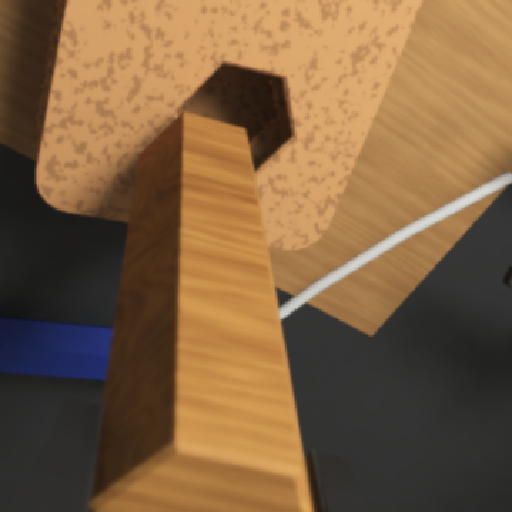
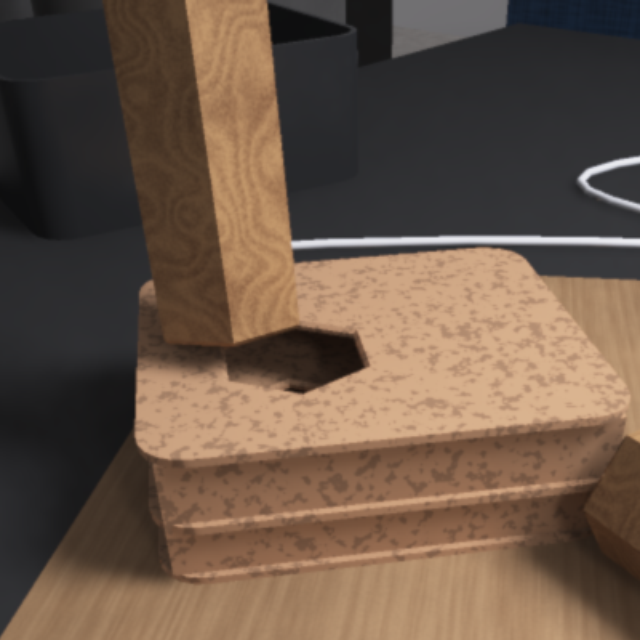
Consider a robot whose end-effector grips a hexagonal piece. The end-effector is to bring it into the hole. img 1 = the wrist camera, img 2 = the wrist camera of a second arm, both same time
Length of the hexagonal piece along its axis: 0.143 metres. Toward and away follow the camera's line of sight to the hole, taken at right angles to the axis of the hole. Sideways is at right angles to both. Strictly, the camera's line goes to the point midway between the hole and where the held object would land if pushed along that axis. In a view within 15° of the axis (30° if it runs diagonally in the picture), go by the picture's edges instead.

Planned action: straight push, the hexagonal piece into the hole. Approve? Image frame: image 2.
Not yet. Swing the hexagonal piece's rear end 2° to the right and 10° toward the viewer, pivoting on its leading end. Shift the hexagonal piece 15 mm to the right and 8 mm toward the viewer. Then push it straight in.
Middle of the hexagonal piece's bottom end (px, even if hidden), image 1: [198, 168]
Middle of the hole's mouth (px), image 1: [236, 125]
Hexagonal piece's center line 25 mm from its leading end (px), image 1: [199, 204]
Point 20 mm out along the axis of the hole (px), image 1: [252, 151]
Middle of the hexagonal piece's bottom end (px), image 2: [231, 326]
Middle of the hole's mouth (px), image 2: [293, 353]
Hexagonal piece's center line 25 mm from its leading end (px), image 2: [216, 221]
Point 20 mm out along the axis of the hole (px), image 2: [288, 274]
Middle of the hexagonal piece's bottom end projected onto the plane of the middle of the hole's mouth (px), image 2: [233, 342]
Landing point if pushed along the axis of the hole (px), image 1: [196, 163]
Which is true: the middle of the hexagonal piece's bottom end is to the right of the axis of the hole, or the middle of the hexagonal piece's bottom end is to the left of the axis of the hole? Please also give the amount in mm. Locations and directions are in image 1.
16 mm left
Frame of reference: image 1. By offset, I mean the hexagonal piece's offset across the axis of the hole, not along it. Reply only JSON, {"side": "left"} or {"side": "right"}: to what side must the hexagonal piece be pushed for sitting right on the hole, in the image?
{"side": "right"}
